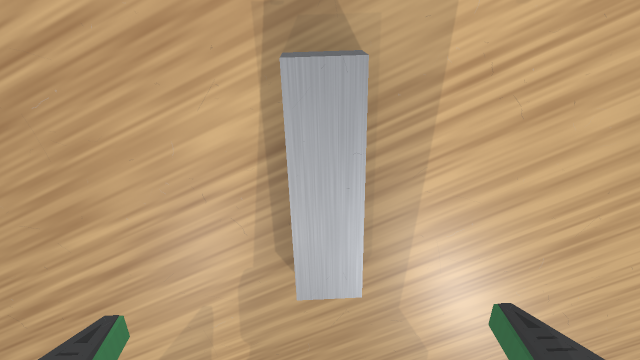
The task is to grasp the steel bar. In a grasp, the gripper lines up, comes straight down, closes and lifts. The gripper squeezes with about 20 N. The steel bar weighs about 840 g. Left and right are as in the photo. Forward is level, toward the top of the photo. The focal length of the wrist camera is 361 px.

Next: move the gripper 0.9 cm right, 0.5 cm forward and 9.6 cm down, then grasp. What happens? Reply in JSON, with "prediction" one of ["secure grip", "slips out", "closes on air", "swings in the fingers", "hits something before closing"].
{"prediction": "secure grip"}
